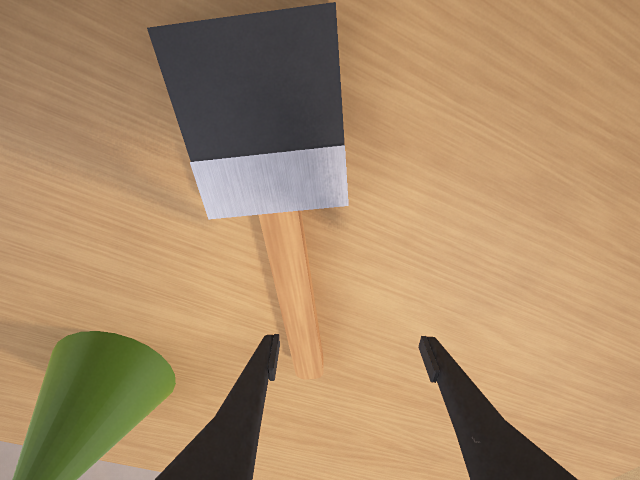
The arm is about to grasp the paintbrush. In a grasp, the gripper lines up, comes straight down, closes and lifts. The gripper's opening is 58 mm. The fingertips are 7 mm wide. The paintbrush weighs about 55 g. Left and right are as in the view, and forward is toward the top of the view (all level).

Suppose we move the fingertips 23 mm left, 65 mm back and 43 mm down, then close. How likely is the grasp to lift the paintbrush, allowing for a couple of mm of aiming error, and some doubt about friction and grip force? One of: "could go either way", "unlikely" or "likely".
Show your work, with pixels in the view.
Open fingertips: (259, 356) and (348, 357)
Their height above the table: 5 mm
Way in: clear.
The fingers overlap it by 7 mm from their tips.
Width at the pads: 18 mm
Once gripped, the pads press on it about 5° from head-on.
Weight: about 55 g
Center of mass: (278, 203), 109 mm horizontally from the middle of where it's gripped
The pads can hold that.
Answer: likely
